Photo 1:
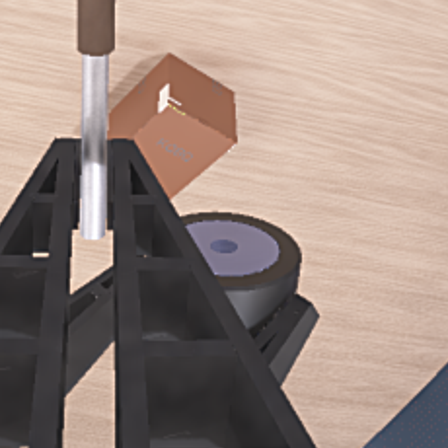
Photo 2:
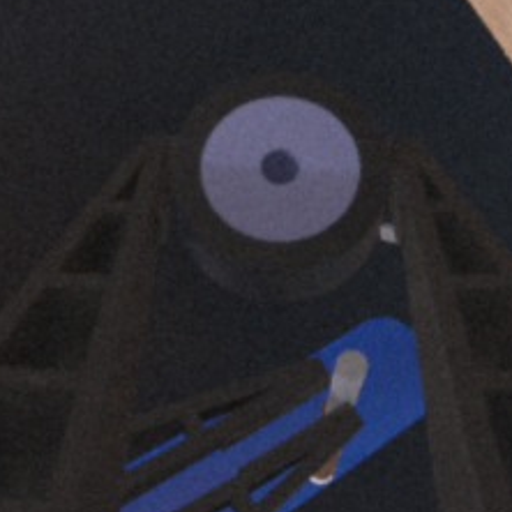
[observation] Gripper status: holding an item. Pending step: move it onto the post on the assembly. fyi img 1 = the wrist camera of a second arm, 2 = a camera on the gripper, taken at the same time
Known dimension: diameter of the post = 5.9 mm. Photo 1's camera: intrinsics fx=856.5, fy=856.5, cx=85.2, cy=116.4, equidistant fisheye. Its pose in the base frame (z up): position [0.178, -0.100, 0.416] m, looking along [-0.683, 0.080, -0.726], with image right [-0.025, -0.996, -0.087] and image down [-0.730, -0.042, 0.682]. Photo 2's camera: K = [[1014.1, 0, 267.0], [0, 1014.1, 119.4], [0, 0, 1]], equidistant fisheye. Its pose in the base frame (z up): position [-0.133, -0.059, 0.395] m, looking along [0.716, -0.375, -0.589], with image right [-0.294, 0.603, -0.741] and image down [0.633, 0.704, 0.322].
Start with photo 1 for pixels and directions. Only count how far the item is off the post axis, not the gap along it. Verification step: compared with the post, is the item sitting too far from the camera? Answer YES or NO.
YES

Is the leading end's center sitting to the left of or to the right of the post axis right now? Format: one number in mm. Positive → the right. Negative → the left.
+31.4

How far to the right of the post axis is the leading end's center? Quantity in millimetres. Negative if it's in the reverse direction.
+31.4

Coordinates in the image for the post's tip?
(92, 233)

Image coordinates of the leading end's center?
(223, 246)

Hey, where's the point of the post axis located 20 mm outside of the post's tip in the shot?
(91, 305)

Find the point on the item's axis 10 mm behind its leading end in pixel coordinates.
(220, 281)

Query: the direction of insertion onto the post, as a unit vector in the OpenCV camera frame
[0.01, -0.93, -0.36]

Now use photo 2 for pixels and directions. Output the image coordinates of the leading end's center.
(280, 207)

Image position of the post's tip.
(351, 365)

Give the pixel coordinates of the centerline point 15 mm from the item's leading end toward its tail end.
(280, 174)

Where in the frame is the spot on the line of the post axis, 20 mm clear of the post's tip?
(359, 336)

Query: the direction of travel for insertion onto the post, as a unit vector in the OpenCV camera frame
[0.01, 0.46, 0.89]

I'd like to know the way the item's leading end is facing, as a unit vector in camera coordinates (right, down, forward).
[0.01, 0.46, 0.89]

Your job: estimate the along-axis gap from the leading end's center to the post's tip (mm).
5.9 mm

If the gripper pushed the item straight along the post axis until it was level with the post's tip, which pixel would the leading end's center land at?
(280, 218)

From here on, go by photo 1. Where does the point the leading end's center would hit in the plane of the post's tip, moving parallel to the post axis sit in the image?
(225, 224)
